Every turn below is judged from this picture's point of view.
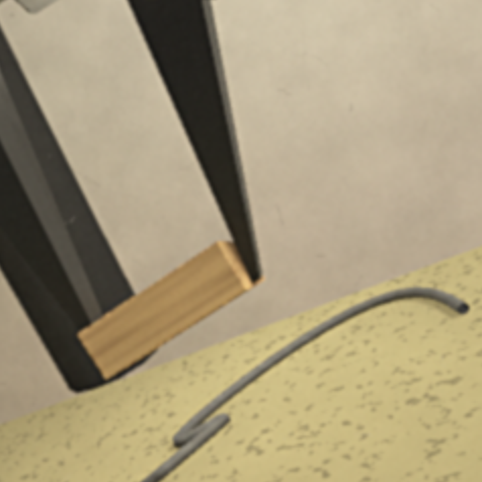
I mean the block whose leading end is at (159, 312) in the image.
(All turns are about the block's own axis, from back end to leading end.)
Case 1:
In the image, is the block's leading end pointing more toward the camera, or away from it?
Toward
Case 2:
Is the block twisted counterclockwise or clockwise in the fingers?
Counterclockwise
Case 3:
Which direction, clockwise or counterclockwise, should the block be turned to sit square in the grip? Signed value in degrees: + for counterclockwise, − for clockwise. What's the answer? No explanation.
-8.2
